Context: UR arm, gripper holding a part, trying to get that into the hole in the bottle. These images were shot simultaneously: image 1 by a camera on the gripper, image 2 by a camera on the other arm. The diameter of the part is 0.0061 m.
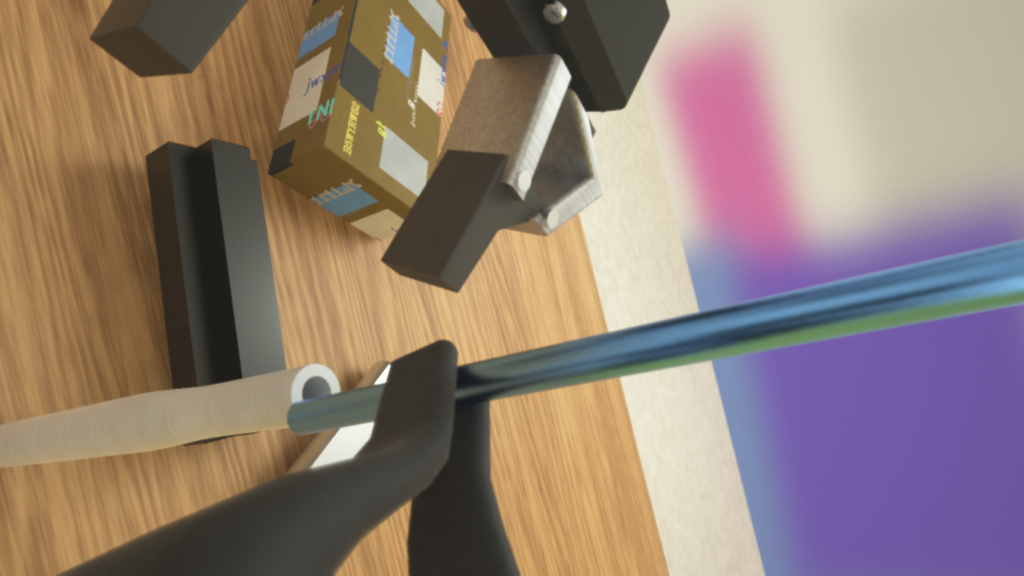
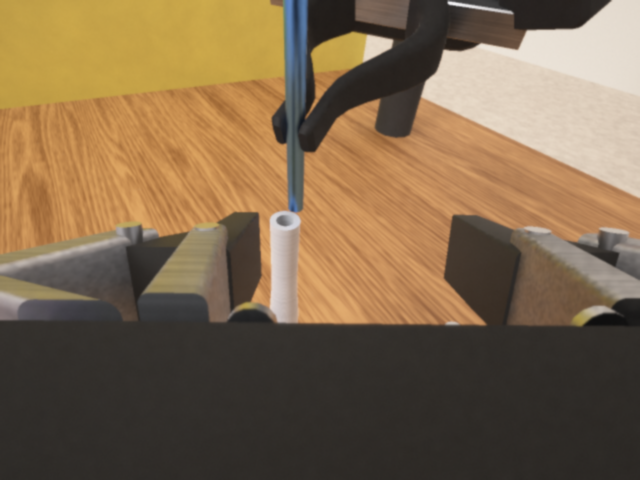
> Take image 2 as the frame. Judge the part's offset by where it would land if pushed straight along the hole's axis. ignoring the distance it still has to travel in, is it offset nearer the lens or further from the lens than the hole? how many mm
further from the lens, 5.7 mm
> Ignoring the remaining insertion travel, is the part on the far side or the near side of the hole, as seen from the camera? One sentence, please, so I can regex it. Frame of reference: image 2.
It is on the far side.
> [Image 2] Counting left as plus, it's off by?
-3.9 mm
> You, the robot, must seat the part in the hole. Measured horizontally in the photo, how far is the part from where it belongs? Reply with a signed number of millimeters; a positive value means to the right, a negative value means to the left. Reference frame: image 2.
+3.9 mm
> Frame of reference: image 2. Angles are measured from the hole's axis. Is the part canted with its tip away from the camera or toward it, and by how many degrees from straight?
Tip away from the camera, 3°
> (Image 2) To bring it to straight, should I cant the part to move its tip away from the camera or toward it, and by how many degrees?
Tip toward the camera, 3°
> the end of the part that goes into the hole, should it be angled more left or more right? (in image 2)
left
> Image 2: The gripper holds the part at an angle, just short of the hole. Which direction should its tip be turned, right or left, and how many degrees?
Left, 2 degrees
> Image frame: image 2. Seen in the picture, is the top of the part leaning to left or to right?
left
